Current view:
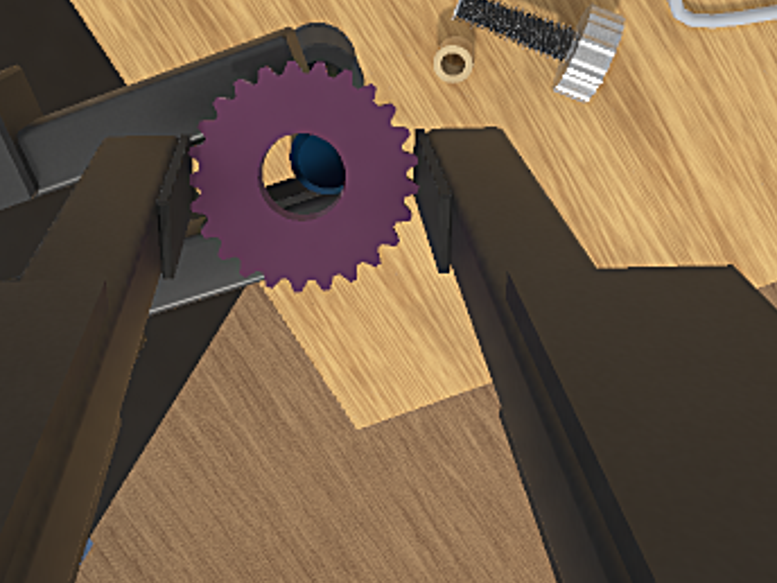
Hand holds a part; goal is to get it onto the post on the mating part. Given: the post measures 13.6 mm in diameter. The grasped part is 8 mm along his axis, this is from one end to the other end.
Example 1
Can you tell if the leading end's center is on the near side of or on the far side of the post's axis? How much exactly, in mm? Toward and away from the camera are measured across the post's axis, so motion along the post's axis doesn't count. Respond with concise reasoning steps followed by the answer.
Leading end at (304, 173), post at (328, 159)
Gap along the axis ≈ 4.1 mm
Pushed straight on, it lands at (303, 166)
Its miss has a component of 5.0 px to the far side
Scale that way ≈ 5.61 px/mm
Offset = 5.0 / 5.61 = 0.9 mm
Answer: 0.9 mm to the far side

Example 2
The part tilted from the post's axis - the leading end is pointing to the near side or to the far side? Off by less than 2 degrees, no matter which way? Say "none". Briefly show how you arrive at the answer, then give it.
Leading end at (304, 173)
10 mm back along its center line: (301, 178)
If it were straight, that would be at (304, 191)
The difference has a component of 12.8 px to the near side
At about 6.12 px/mm, that's 12.8 / 6.12 = 2.1 mm
Its rear end leans asin(2.1 / 10) = 12° that way, so its leading end points to the far side
Answer: far side

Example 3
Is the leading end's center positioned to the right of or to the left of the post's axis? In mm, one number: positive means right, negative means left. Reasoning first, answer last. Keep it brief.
Leading end at (304, 173), post at (328, 159)
Gap along the axis ≈ 4.1 mm
Pushed straight on, it lands at (303, 166)
Its miss has a component of 25.5 px left
Scale that way ≈ 5.84 px/mm
Offset = 25.5 / 5.84 = 4.4 mm
Answer: -4.4
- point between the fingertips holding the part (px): (303, 164)
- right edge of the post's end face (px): (359, 157)
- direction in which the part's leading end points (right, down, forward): [0.06, -0.03, 1.00]
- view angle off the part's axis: 5 degrees
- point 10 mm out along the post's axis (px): (331, 176)
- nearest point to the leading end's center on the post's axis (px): (329, 166)
